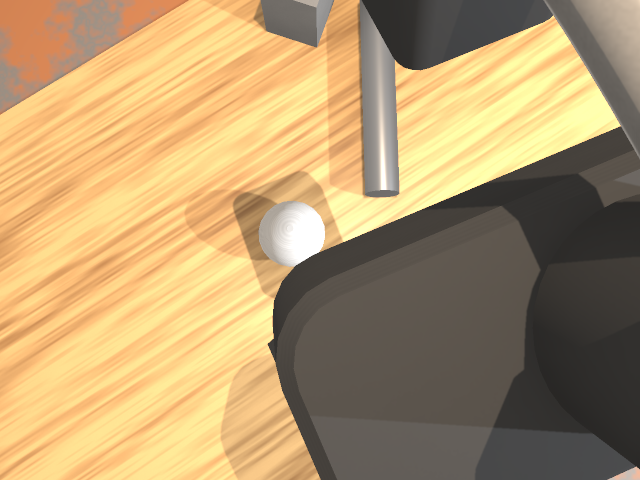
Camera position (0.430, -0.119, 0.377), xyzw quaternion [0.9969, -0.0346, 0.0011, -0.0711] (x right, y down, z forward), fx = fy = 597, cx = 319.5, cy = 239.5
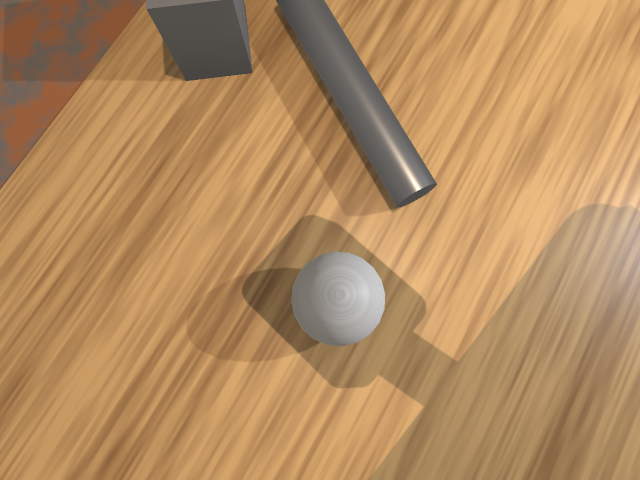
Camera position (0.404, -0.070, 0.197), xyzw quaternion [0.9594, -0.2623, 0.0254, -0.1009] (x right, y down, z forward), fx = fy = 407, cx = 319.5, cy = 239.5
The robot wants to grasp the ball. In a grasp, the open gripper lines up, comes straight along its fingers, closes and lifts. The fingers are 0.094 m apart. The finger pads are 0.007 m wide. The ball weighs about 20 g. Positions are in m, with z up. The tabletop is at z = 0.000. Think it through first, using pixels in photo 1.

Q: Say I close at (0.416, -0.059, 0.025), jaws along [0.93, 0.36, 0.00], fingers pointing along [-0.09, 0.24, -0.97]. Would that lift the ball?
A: Open fingertips: (218, 259) and (360, 193)
Their height above the table: 0.025 m
Way in: clear.
The fingers overlap it by 0.016 m from their tips.
Width at the pads: 0.038 m
Once gripped, the pads press on it about 10° from head-on.
Weight: about 20 g
Center of mass: (291, 233)
The pads can hold that.
Answer: Yes.
